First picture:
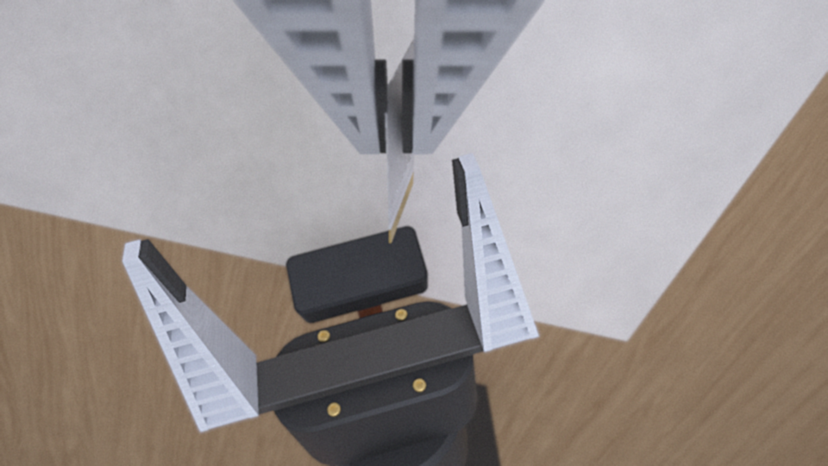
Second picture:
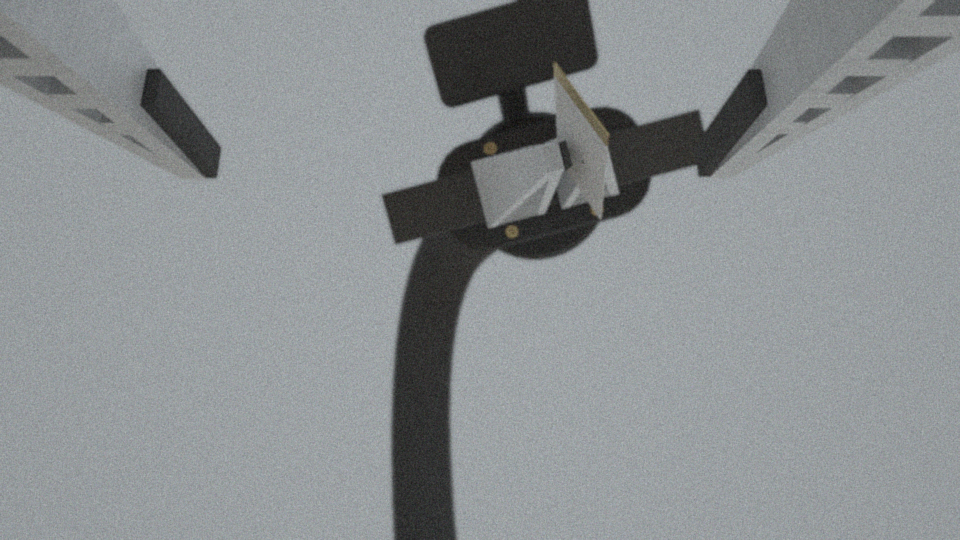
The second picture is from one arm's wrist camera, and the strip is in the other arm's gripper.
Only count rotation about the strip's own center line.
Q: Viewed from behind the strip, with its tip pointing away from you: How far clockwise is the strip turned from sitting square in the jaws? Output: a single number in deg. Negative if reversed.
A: 14
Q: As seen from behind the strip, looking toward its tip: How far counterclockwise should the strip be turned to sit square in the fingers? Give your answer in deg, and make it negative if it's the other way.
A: 14
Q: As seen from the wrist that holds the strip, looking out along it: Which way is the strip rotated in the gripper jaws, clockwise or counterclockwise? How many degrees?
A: 14° clockwise
